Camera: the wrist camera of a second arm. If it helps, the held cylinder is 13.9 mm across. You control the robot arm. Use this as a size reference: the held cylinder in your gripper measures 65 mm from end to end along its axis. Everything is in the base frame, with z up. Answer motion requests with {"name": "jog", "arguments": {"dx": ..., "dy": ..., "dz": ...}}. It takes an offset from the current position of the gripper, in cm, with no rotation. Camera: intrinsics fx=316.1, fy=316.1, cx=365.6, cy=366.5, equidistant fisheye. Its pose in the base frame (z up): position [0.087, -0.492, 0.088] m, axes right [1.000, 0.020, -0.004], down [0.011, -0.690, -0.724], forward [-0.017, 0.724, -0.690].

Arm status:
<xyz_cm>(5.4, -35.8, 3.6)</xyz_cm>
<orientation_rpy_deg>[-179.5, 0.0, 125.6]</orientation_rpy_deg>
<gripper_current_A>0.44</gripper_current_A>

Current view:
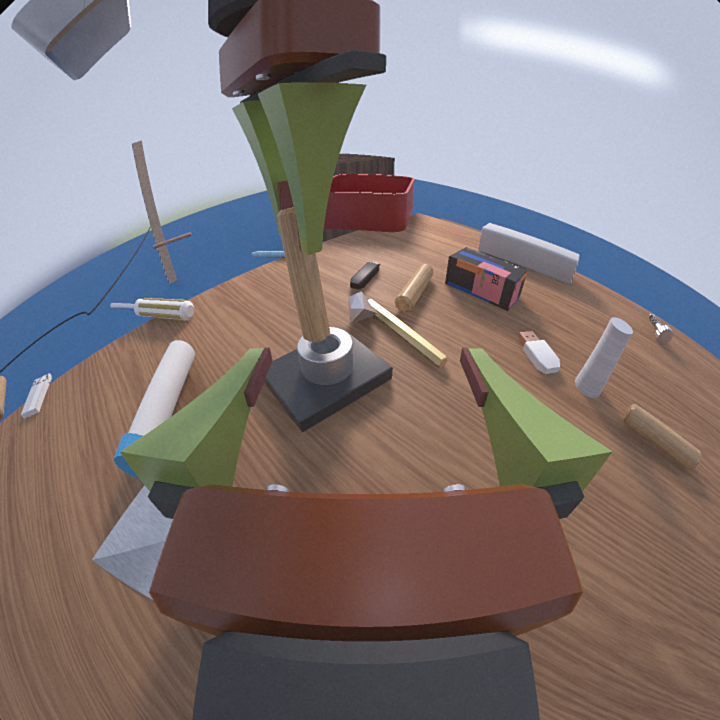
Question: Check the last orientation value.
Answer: [-179.5, 0.0, 125.6]
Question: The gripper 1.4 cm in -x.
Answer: {"name": "jog", "arguments": {"dx": -1.4, "dy": 0.0, "dz": 0.0}}
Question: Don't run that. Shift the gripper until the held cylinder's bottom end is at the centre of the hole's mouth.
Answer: {"name": "jog", "arguments": {"dx": 0.3, "dy": 0.2, "dz": -0.5}}
